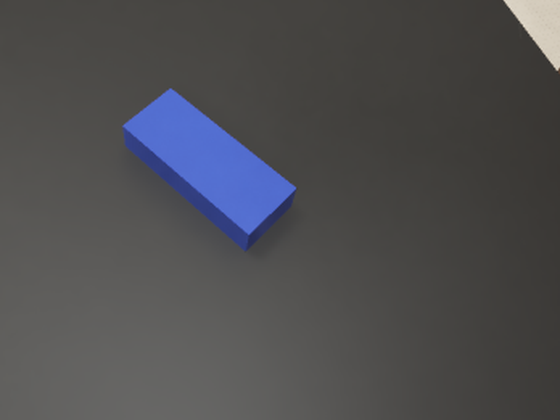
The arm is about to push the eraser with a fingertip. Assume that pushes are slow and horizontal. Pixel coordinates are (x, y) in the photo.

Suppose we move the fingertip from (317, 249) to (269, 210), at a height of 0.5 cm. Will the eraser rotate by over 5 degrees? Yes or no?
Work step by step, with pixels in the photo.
In the photo, it goes mostly left.
The center of mass is at (206, 165).
The push's line passes through the center of mass.
Pushing left, through the center of mass, slides it with almost no turn.
Answer: No
